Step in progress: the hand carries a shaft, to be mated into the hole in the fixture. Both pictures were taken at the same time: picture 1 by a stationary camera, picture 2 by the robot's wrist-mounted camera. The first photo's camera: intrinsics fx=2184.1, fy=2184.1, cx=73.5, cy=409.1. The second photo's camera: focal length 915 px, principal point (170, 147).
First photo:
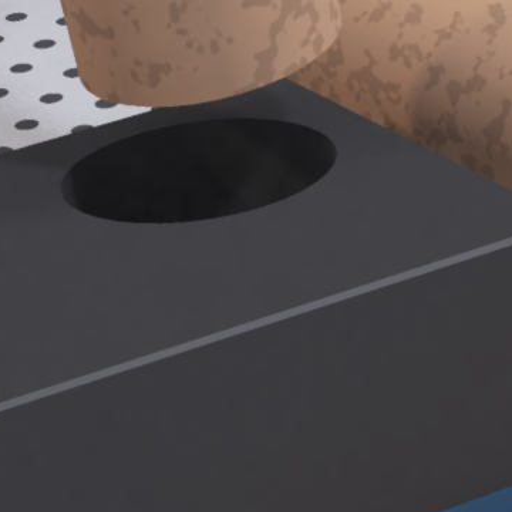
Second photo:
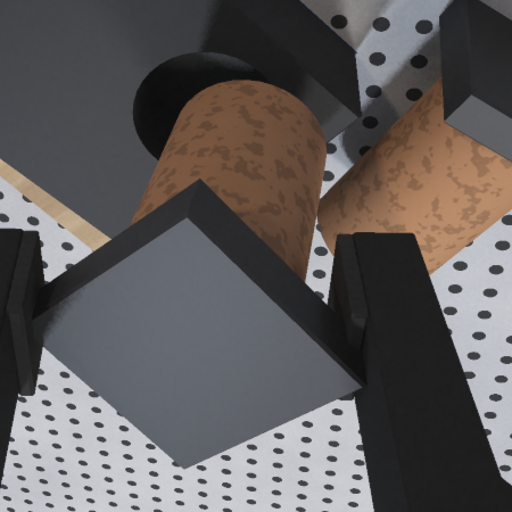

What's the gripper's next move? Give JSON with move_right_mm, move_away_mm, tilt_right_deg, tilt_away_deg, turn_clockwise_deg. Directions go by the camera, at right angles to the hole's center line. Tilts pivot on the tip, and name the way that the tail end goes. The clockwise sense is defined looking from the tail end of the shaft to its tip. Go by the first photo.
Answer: {"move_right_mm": -3.1, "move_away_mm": -8.5, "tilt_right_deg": 5, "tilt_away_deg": 5, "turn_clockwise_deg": 0}
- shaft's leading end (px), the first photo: (209, 44)
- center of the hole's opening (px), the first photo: (197, 168)
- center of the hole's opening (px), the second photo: (206, 118)
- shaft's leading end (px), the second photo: (248, 148)
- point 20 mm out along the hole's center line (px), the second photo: (198, 175)
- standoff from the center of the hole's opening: 11.2 mm
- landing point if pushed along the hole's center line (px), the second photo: (251, 117)
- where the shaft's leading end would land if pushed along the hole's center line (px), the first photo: (221, 138)
